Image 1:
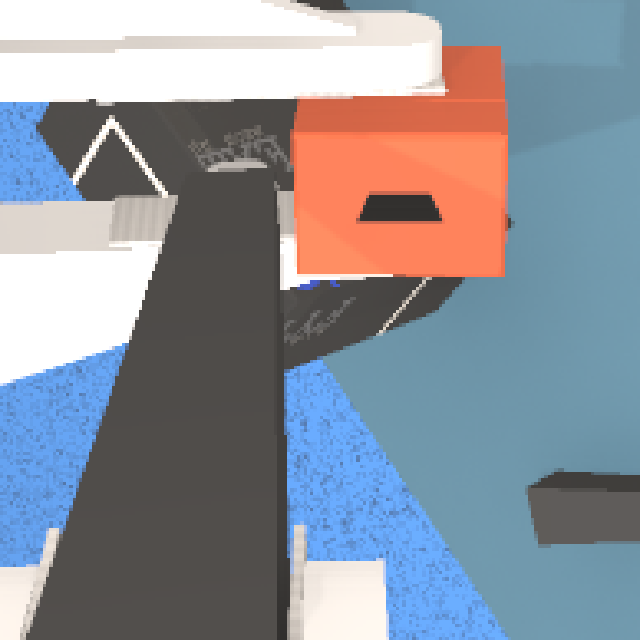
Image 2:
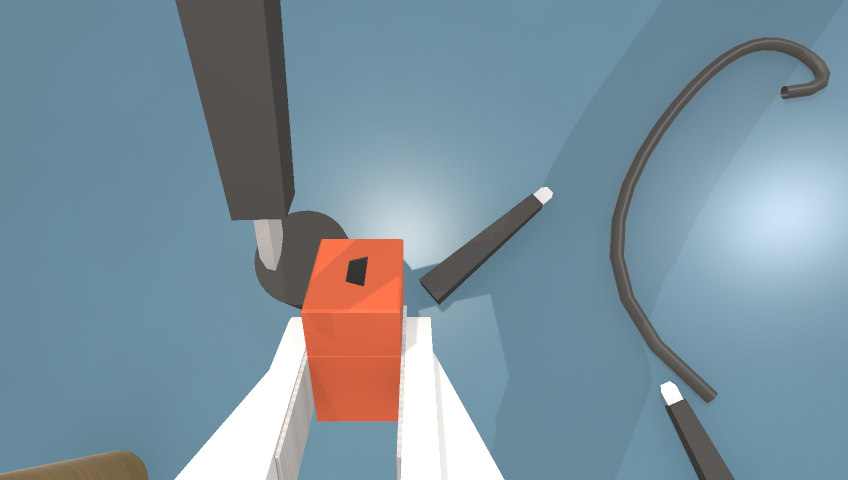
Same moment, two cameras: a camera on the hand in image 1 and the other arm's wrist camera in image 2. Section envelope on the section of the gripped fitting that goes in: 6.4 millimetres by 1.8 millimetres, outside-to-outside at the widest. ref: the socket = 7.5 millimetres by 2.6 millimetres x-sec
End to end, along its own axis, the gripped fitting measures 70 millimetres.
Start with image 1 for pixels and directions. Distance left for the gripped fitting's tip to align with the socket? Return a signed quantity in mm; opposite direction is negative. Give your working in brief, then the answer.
Tip at [239, 166], socket at [400, 208]
Gap along the axis ≈ 10.8 mm
Pushed straight in, it lands at [252, 118]
Its miss has a component of 159.7 px left
Scale that way ≈ 11.33 px/mm
Offset = 159.7 / 11.33 = 14.1 mm
=> -14.1
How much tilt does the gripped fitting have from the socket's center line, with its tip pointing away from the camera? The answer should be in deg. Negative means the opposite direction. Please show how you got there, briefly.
If it were straight, the gripped fitting would be seen about 24° from end-on
It's seen about 23° from end-on
Its tail end leans 24 - 23 = 1° toward the camera, so its tip points away from the camera
=> 1
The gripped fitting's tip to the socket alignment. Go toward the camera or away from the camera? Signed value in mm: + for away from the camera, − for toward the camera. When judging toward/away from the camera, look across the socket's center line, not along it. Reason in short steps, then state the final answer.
Image 1: tip at [239, 166], socket at [400, 208]
Image 2: tip at [273, 262], socket at [356, 270]
Let g be the gap along the axis, d the offset away from image 1's camera, and s the offset to the right in image 1
s ≈ -14.1 mm
In image 1 it looks -2.7 mm out along the axis: 0.41 g + 0.91 d + 0.1 s = -2.7
In image 2 it looks 1.9 mm out along the axis: 0.81 g - 0.17 d + 0.56 s = 1.9
Solving: g = 10.8 mm, d = -6.3 mm
=> 6.3
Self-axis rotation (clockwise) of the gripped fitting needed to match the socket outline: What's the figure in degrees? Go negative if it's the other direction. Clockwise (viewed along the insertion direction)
3
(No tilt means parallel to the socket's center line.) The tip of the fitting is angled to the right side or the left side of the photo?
It is angled to the left side.
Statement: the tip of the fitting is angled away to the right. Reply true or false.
false
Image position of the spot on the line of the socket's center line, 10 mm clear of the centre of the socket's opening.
[397, 256]
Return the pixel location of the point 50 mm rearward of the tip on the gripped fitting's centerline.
[193, 506]
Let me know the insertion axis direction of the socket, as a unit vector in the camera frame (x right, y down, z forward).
[0.01, -0.46, 0.89]
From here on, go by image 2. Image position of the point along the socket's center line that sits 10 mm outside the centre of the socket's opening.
[352, 215]
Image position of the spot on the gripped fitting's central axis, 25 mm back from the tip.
[240, 53]
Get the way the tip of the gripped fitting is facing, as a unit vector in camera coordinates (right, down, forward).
[-0.01, 0.86, 0.50]
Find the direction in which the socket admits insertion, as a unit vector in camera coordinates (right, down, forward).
[-0.01, 0.84, 0.55]
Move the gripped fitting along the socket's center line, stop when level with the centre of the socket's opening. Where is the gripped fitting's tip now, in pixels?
[285, 327]
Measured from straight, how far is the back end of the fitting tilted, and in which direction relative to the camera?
3°, away from the camera
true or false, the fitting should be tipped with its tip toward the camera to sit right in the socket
false
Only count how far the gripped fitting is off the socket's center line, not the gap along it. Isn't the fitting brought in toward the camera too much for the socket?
Yes
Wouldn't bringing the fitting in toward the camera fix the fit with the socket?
No
